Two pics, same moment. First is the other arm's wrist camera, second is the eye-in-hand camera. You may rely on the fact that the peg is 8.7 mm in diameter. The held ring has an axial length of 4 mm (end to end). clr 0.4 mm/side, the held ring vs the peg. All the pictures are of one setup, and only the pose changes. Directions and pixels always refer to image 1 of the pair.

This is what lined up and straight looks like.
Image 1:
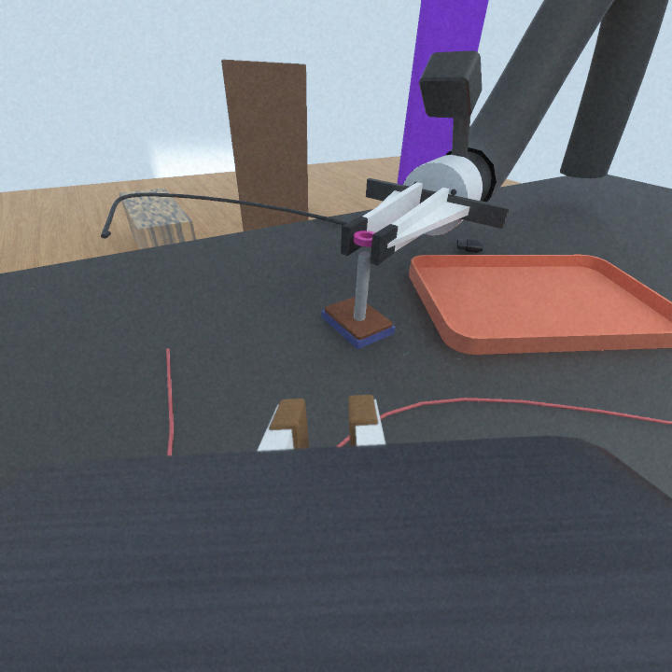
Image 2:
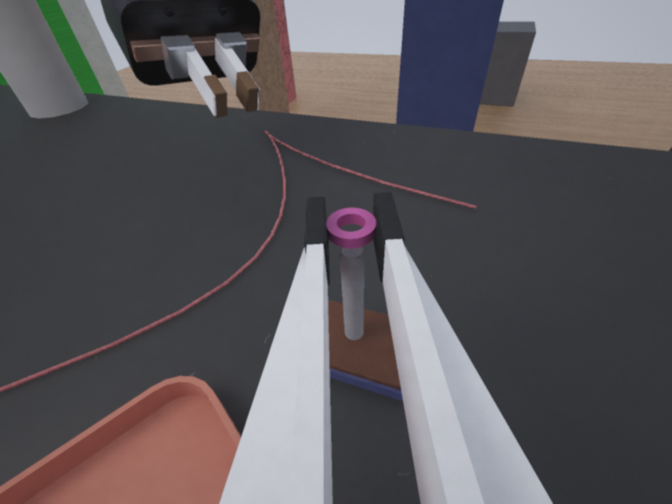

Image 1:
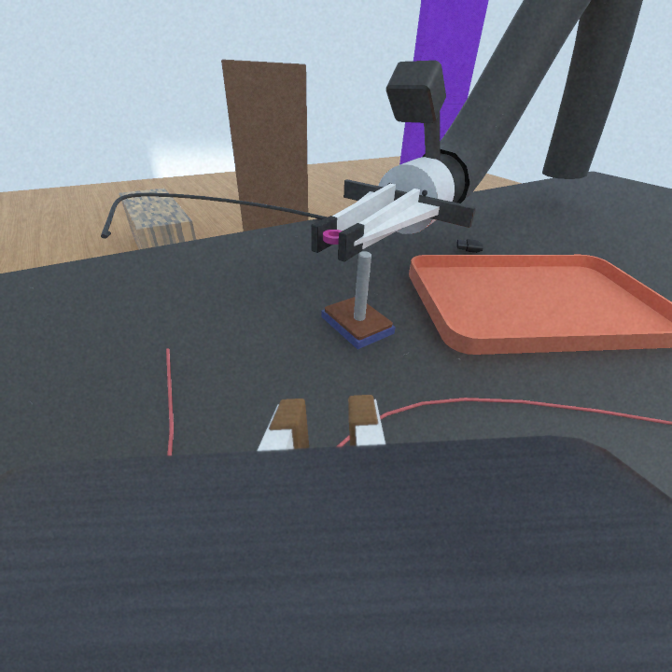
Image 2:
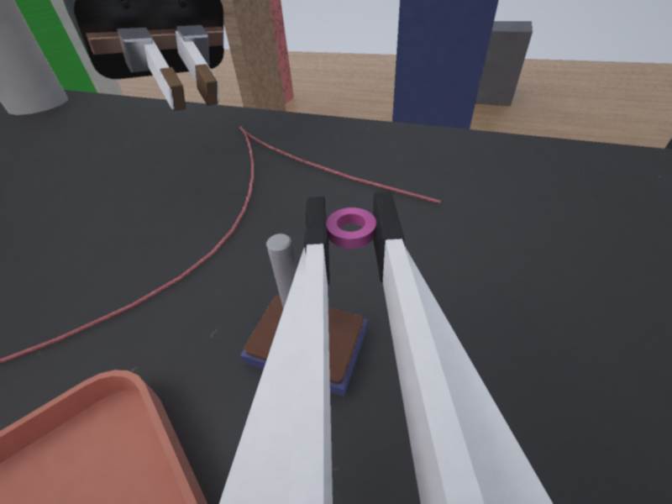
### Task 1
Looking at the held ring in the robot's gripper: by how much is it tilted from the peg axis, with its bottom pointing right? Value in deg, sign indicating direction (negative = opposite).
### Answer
0

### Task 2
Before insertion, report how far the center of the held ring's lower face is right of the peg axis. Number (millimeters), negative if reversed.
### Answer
-21.2

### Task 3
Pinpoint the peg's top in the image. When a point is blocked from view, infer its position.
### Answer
(365,253)

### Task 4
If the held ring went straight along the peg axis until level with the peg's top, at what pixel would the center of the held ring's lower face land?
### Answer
(334,243)
